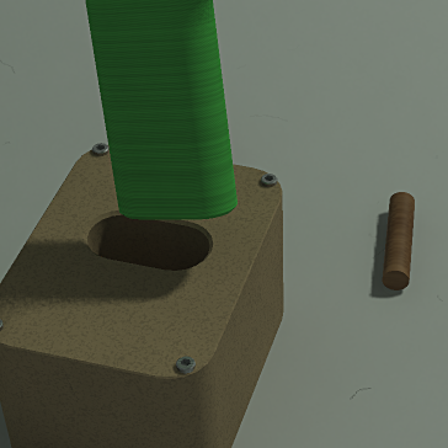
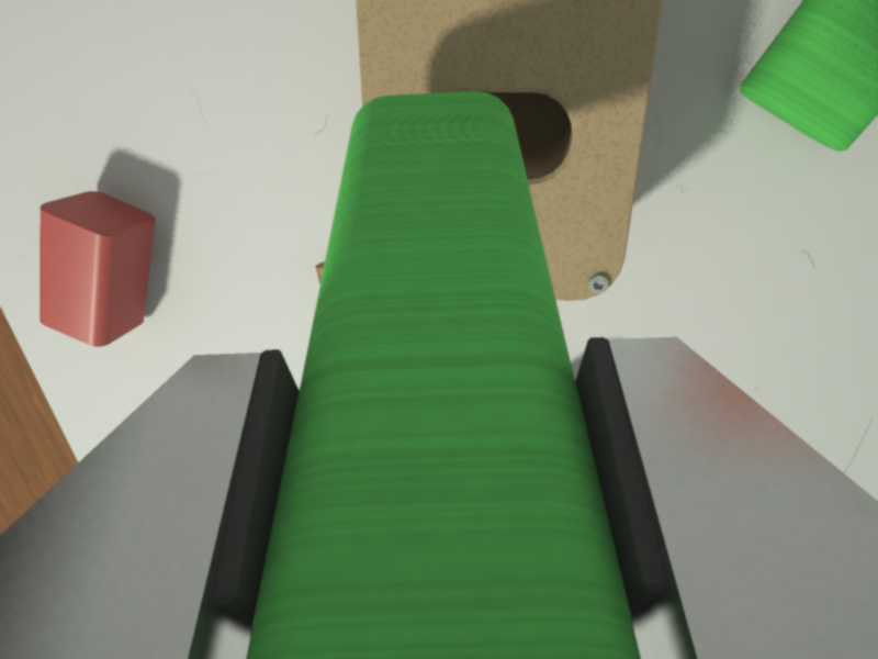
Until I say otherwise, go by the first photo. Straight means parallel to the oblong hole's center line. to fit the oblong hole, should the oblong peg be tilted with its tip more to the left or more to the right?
left

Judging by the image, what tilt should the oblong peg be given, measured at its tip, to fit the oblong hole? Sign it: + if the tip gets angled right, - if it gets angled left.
-3°

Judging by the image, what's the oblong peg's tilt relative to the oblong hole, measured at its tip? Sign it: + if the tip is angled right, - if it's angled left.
3°

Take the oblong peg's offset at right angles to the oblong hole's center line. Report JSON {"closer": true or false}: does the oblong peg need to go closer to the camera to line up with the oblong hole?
{"closer": false}

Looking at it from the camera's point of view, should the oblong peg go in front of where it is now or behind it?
behind

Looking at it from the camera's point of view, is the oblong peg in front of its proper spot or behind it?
front

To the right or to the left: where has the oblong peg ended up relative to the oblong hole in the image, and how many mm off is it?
To the right, 9.0 mm

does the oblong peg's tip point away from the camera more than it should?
no

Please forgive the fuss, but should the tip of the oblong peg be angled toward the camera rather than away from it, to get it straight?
No

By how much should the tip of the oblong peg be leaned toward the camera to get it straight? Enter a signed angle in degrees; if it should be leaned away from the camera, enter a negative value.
-24°
